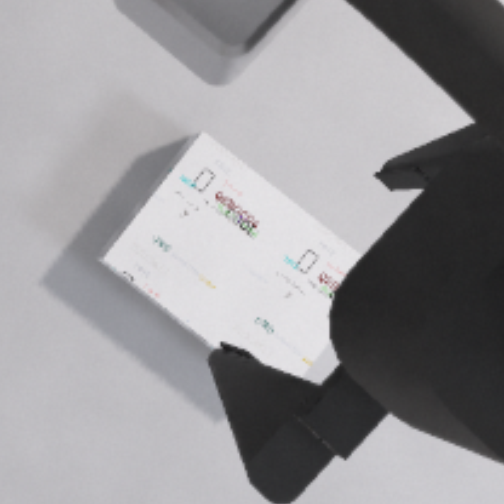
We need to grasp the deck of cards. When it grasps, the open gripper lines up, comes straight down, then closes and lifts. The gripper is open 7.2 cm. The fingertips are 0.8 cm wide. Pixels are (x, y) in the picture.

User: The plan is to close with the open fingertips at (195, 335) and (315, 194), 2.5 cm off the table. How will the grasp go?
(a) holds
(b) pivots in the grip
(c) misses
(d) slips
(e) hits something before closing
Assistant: c
